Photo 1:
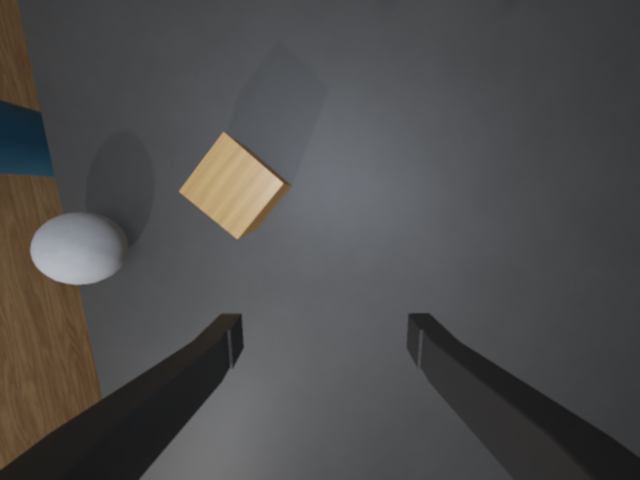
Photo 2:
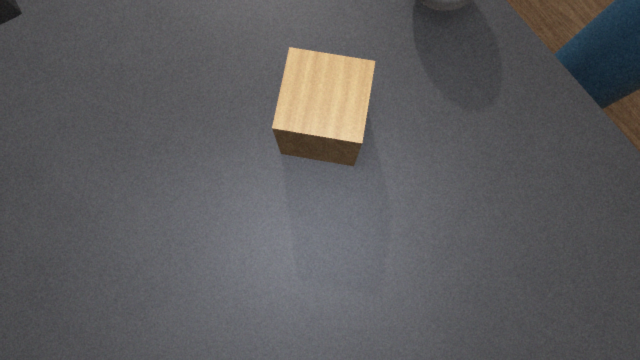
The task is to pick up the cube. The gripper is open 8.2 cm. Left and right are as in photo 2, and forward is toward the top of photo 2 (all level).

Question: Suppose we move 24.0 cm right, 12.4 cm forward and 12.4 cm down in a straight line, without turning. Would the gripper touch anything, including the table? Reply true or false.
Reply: true
